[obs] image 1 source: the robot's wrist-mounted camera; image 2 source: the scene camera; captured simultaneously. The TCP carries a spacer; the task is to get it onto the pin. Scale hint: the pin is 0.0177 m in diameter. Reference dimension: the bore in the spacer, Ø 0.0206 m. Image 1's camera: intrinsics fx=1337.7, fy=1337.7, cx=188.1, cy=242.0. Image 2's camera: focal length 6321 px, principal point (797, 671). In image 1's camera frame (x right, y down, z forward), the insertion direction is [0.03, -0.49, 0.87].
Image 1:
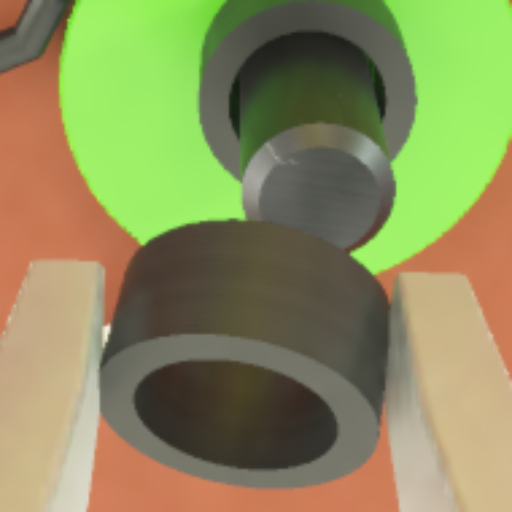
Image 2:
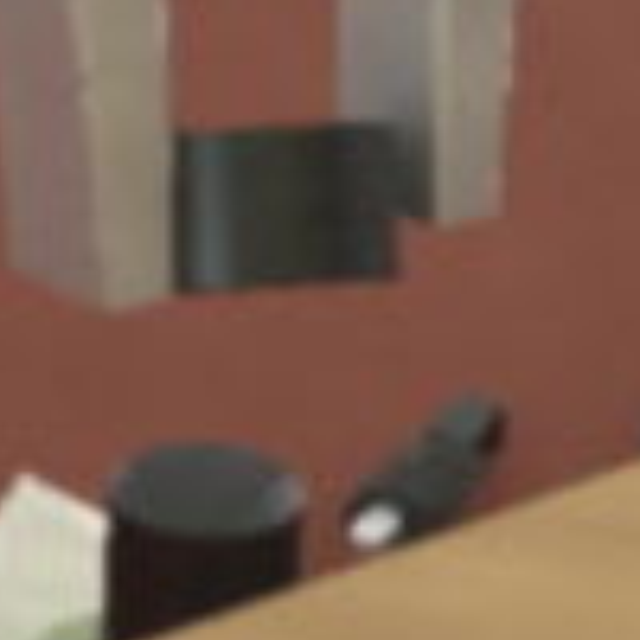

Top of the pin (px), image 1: (319, 201)
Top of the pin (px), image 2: (206, 472)
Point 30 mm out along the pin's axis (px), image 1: (337, 350)

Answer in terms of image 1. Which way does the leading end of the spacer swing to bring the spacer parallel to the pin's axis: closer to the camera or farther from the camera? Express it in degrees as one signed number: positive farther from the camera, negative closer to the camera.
+22

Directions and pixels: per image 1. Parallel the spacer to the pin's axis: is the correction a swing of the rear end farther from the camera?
No
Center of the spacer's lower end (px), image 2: (243, 289)

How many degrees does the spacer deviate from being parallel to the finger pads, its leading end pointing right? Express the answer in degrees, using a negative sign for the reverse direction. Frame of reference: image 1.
+9
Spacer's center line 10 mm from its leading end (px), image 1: (241, 383)
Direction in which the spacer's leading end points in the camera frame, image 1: [0.18, -0.78, 0.60]

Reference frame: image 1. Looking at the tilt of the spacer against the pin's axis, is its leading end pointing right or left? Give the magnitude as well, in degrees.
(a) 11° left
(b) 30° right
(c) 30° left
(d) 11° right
d

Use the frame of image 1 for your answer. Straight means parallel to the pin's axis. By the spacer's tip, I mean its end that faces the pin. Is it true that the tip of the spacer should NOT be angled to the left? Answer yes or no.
no
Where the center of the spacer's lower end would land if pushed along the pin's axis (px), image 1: (254, 237)
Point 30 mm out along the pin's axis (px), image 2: (221, 161)

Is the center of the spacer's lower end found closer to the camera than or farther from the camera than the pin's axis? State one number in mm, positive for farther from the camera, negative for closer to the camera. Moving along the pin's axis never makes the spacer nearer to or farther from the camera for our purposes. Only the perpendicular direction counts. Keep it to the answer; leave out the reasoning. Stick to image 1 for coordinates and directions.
+4

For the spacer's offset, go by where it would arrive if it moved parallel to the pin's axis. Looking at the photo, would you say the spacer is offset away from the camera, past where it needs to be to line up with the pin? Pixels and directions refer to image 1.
Yes
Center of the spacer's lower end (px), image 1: (256, 304)
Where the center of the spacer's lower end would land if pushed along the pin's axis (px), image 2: (236, 435)
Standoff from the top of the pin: 14 mm
